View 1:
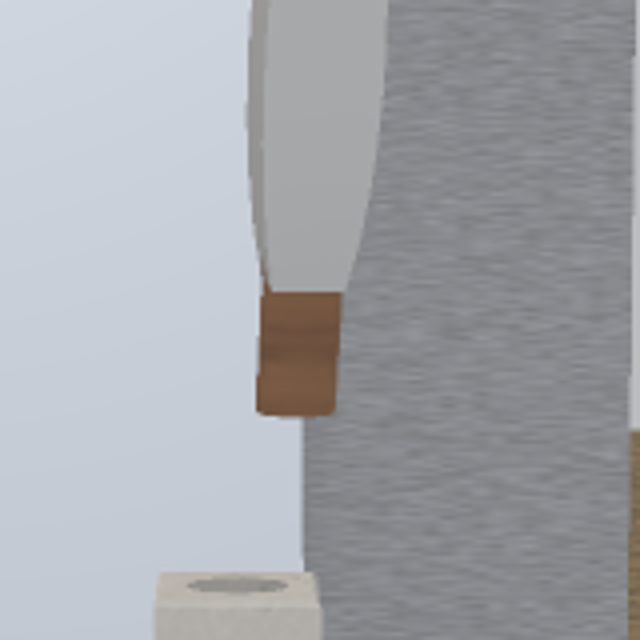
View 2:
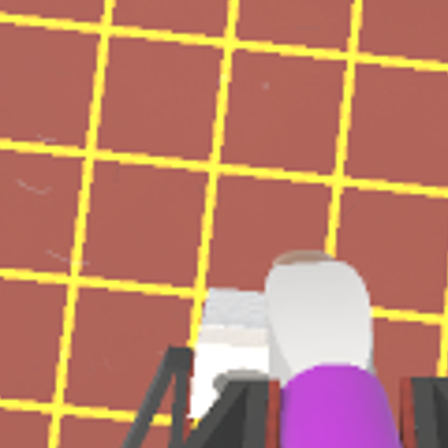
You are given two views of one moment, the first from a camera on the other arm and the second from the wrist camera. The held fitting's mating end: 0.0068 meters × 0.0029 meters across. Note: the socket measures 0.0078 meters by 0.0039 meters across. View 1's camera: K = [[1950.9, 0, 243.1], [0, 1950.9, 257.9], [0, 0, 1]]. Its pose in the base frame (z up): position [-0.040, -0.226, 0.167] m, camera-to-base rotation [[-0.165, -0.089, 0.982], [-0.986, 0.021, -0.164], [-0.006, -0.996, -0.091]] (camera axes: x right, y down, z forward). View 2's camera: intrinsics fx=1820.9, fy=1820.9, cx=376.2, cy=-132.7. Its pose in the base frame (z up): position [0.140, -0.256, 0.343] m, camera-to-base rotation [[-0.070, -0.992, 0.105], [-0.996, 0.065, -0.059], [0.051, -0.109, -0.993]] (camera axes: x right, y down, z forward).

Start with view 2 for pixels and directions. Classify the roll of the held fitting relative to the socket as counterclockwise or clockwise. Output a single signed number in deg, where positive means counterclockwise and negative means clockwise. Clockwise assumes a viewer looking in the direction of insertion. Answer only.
9
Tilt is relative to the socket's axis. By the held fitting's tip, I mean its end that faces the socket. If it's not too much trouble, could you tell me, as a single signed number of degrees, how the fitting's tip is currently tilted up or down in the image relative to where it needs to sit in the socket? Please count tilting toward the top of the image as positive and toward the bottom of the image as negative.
+6°
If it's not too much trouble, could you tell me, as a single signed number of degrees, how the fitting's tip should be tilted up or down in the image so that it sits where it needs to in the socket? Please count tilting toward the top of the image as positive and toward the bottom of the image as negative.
-6°
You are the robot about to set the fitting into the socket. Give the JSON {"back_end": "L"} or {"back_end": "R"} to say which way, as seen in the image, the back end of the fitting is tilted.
{"back_end": "R"}
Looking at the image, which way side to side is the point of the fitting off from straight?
Left
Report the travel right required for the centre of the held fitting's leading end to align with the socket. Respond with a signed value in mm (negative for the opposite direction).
-6.3
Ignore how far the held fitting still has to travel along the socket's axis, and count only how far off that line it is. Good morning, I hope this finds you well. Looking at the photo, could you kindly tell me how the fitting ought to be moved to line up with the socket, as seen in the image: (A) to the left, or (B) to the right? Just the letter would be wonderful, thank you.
A
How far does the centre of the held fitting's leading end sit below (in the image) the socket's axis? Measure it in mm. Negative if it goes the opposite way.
-15.4
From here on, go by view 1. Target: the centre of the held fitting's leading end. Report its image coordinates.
x=295, y=412
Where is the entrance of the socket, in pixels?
x=237, y=585
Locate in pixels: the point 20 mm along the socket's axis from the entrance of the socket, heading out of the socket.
x=238, y=326
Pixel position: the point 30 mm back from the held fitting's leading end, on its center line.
x=315, y=55
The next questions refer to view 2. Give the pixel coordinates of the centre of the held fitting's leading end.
x=303, y=262
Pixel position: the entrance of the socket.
x=246, y=385
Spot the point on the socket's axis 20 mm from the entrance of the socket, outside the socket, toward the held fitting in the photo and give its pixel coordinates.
x=243, y=426
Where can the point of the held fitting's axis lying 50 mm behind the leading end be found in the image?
x=333, y=411
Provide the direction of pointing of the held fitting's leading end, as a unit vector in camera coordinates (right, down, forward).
[-0.09, -0.03, 1.00]
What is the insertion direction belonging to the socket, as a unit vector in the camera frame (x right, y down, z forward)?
[-0.06, 0.07, 1.00]
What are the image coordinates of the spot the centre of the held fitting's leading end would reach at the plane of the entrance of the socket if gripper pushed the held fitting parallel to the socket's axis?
x=301, y=249
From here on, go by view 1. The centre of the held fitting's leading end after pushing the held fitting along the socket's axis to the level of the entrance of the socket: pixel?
x=294, y=529
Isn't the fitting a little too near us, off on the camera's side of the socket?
No
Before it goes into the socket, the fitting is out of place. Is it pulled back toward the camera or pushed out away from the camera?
Pushed out
